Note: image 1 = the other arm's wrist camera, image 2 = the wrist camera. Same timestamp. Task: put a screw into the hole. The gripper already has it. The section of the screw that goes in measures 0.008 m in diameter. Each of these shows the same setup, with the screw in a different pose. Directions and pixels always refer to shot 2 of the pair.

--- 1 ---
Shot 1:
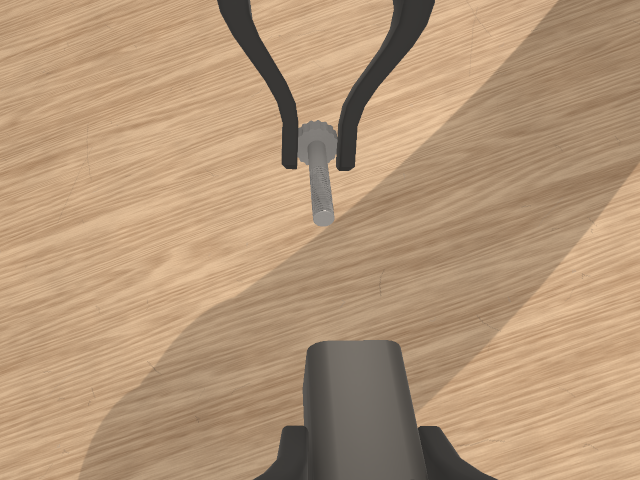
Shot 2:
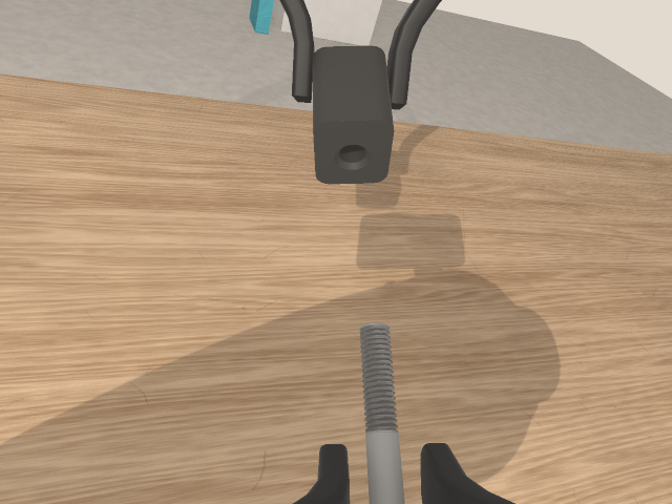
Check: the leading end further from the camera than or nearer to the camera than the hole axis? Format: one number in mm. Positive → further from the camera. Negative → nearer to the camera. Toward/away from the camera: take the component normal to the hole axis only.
-2.3
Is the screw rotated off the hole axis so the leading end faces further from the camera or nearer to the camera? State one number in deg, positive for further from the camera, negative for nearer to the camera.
0
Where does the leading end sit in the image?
(374, 327)
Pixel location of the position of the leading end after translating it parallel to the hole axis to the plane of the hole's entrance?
(361, 152)

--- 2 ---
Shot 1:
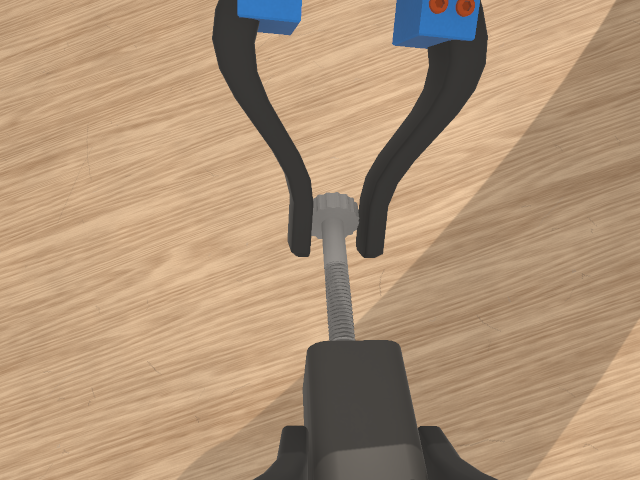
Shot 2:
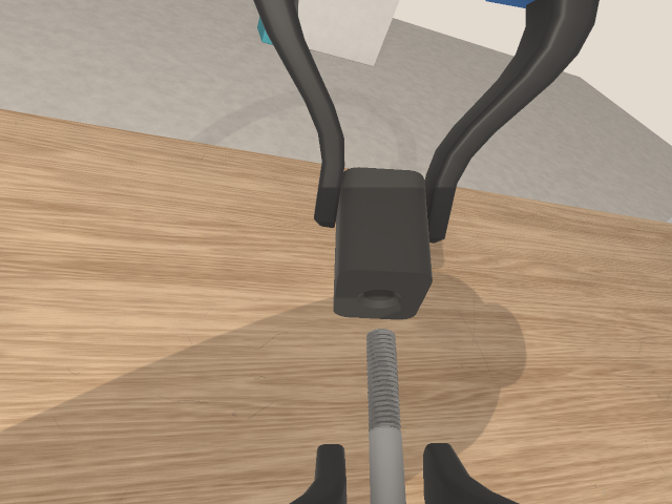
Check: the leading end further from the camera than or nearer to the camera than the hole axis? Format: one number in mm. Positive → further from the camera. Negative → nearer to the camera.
1.4
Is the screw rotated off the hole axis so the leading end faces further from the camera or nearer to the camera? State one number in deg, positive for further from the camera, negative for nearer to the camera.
9
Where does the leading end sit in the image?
(380, 335)
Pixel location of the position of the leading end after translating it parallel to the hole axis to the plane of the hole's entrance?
(380, 301)
